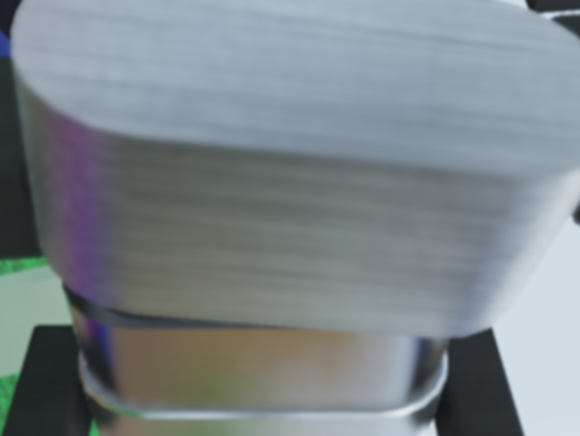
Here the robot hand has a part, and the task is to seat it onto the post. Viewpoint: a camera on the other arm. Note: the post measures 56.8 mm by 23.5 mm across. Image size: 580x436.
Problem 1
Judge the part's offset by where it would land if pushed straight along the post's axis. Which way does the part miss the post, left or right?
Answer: right
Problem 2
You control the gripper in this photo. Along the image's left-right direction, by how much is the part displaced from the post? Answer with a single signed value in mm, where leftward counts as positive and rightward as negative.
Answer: -3.1 mm
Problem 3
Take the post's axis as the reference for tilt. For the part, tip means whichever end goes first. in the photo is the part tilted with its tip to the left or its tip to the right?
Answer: left
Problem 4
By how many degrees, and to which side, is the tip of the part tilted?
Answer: 7.6° to the left
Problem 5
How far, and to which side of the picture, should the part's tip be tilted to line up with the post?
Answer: 7.6° to the right
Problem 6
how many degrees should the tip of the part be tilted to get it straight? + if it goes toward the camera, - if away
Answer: +4.0°
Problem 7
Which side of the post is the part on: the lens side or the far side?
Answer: the lens side
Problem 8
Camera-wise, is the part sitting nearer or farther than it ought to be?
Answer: nearer
